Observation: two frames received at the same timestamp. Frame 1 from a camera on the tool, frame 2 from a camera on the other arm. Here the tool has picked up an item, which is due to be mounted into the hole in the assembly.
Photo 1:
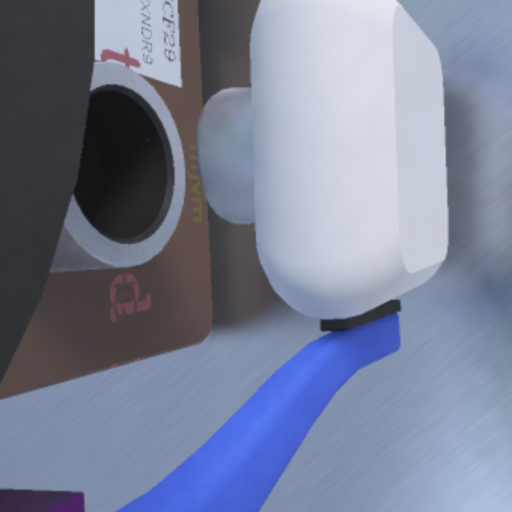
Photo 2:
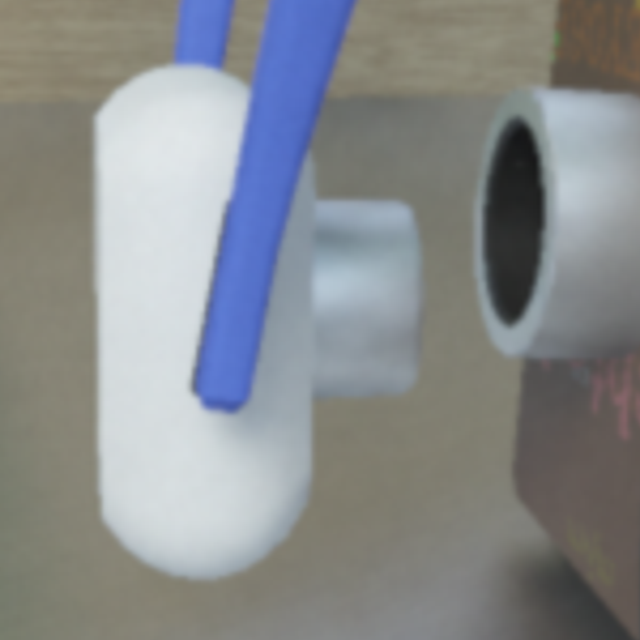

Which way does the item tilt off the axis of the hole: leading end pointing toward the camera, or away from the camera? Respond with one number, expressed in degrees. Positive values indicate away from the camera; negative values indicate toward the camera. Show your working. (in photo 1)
Leading end at (229, 156)
30 mm back along its center line: (380, 149)
If it were straight, that would be at (377, 142)
The difference has a component of 2.5 px away from the camera
At about 1.66 px/mm, that's 2.5 / 1.66 = 1.5 mm
Its tail end leans asin(1.5 / 30) = 3° that way, so its leading end points toward the camera
=> -3
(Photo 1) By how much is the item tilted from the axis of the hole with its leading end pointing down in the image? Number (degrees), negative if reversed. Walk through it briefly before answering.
Leading end at (229, 156)
30 mm back along its center line: (380, 149)
If it were straight, that would be at (377, 142)
The difference has a component of 6.9 px down in the image
At about 5.34 px/mm, that's 6.9 / 5.34 = 1.3 mm
Its tail end leans asin(1.3 / 30) = 2° that way, so its leading end points up in the image
=> -2
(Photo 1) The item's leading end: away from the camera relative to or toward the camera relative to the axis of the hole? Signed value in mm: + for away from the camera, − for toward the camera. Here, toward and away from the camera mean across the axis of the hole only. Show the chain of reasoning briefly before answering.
Photo 1: leading end at (229, 156), hole at (126, 164)
Photo 2: leading end at (405, 296), hole at (511, 221)
Let g be the gap along the axis, d the offset away from photo 1's camera, and s the offset downward in photo 1
s ≈ 0.4 mm
In photo 1 it looks 17.8 mm out along the axis: 0.81 g + 0.59 d = 17.8
In photo 2 it looks 10.6 mm across the axis (down is positive): 1.0 d - 0.03 s = 10.6
Solving: g = 14.2 mm, d = 10.6 mm
=> 10.6
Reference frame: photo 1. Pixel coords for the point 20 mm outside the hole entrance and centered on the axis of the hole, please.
(228, 154)
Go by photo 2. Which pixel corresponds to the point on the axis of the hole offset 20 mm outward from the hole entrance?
(366, 215)
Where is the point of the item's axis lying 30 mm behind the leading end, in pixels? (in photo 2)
(170, 302)
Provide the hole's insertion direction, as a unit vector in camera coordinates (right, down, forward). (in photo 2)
[0.92, 0.04, 0.40]
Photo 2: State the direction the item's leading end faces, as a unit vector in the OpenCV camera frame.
[0.93, -0.01, 0.35]
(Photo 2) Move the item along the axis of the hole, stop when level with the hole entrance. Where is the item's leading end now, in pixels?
(507, 298)
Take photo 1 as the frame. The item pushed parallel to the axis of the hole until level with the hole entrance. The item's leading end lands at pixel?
(162, 163)
